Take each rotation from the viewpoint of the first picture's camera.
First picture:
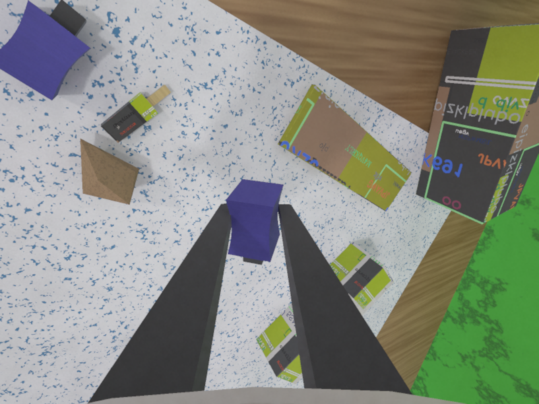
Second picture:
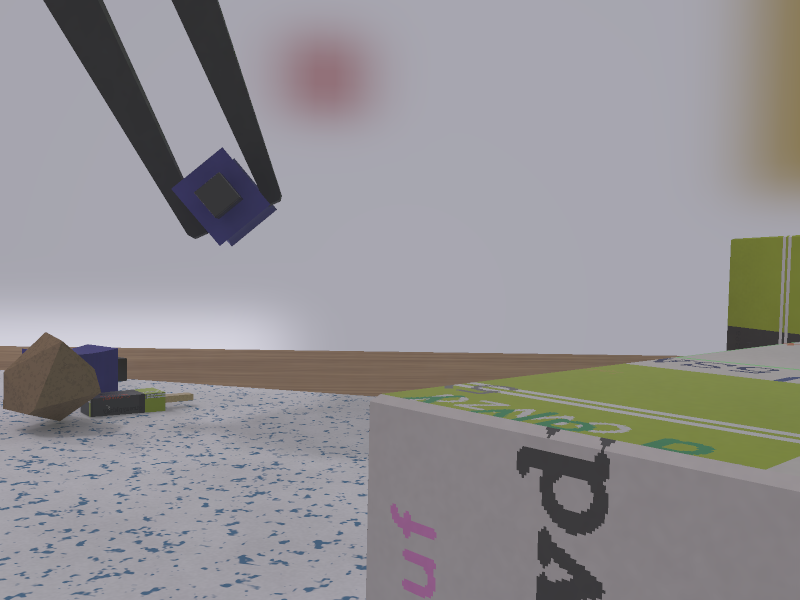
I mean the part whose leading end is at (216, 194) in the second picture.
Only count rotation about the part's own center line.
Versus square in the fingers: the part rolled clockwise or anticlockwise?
Clockwise
